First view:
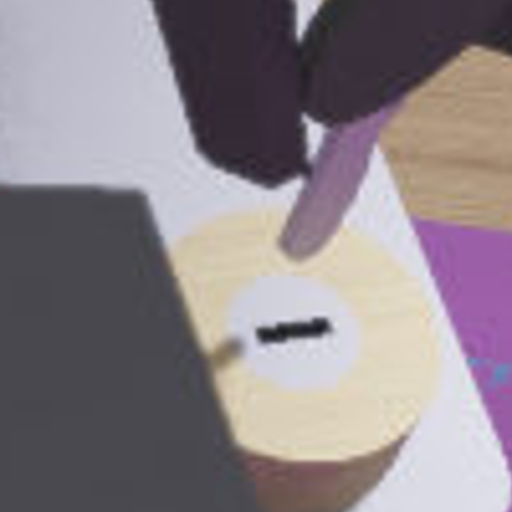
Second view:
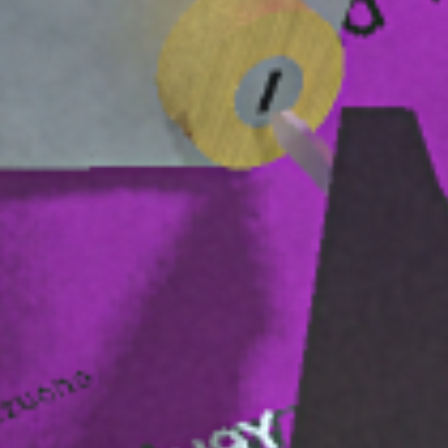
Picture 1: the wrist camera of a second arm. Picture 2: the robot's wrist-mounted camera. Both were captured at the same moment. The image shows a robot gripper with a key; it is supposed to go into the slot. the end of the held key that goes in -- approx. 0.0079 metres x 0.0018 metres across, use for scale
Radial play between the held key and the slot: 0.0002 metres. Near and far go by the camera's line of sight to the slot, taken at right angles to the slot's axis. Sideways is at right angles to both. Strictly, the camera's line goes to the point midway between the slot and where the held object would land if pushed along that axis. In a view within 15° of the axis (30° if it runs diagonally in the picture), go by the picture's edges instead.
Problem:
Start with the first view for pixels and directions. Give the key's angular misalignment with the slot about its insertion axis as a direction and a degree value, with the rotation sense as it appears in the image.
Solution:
anticlockwise 21 deg
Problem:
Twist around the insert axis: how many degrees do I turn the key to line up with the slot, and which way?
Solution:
21°, clockwise
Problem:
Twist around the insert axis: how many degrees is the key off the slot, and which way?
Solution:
21°, counterclockwise
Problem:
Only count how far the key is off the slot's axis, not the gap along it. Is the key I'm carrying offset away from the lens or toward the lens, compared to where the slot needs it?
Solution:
It's offset away from the lens.
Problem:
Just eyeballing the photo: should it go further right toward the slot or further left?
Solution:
It should go further right.
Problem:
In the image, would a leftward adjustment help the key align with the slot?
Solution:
No
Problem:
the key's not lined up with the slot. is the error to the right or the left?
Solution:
to the left
